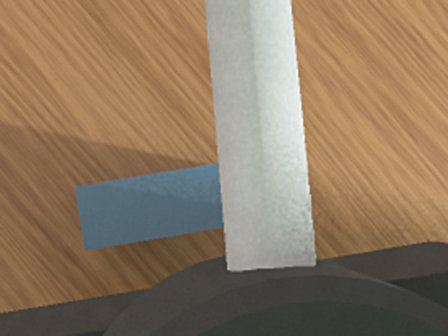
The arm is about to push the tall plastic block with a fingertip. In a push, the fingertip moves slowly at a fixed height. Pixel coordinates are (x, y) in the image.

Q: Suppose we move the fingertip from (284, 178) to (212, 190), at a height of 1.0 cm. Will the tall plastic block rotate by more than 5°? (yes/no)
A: no
